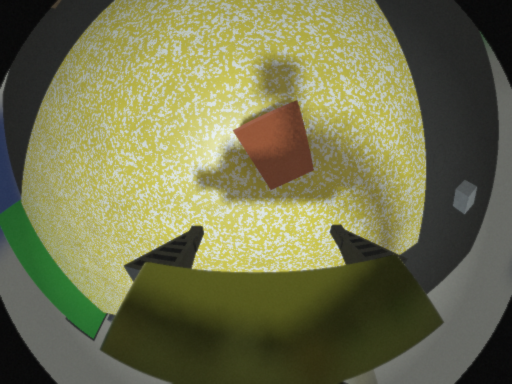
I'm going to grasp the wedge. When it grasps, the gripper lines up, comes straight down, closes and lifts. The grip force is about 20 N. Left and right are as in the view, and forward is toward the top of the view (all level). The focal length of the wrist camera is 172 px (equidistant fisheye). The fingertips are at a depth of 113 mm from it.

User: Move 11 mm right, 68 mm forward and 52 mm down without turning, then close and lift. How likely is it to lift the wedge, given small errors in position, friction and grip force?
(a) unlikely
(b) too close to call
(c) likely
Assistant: b

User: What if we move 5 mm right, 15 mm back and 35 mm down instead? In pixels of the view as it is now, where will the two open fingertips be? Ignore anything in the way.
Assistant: [220, 220] and [317, 219]

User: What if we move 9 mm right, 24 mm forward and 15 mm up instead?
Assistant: [206, 211] and [359, 209]
